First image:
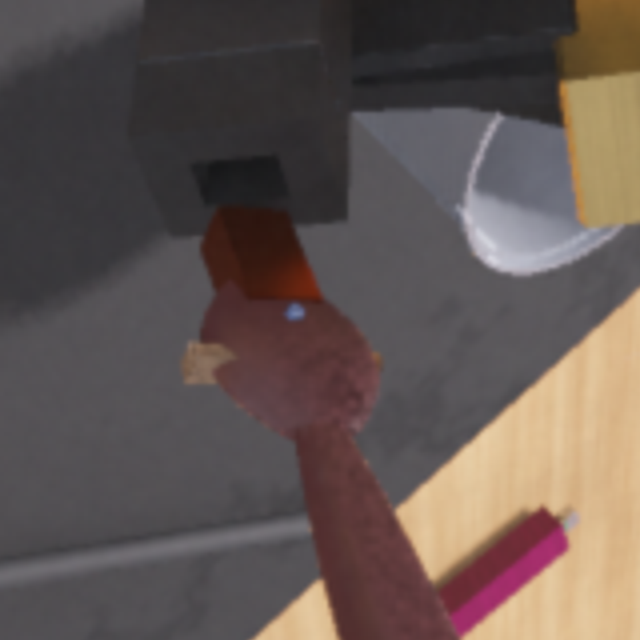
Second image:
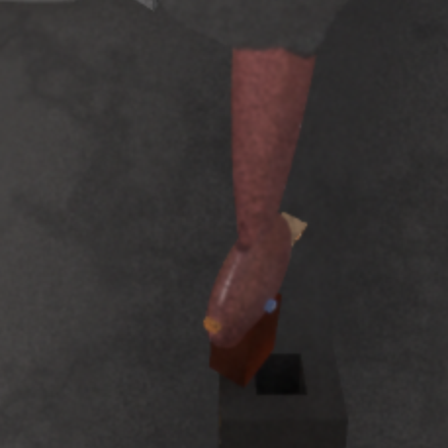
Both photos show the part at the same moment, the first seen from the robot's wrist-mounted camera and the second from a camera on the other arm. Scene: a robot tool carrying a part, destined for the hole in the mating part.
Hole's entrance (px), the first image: x=240, y=180
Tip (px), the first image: x=242, y=227
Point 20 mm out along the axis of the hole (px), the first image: x=222, y=450
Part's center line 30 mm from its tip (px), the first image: x=386, y=610
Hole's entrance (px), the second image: x=279, y=373
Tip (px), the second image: x=241, y=359
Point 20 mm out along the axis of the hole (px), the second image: x=287, y=174
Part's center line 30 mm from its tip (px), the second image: x=269, y=108
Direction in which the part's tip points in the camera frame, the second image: [-0.04, 0.71, 0.70]
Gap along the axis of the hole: 1.1 mm
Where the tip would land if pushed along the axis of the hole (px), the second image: x=241, y=369
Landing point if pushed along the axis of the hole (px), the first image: x=243, y=213

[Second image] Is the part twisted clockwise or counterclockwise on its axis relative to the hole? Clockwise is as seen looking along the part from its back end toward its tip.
Clockwise

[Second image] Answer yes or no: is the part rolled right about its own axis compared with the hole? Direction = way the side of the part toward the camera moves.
No

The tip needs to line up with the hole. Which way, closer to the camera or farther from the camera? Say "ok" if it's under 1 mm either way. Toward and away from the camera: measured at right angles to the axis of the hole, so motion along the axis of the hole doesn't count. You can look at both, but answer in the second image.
ok

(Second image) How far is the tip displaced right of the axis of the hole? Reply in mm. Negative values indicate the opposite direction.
-3.4

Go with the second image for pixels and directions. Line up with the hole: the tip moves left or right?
Right

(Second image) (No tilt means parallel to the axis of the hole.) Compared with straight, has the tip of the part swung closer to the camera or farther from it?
farther

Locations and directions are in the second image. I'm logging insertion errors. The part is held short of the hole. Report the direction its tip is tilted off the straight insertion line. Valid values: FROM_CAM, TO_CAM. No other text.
FROM_CAM
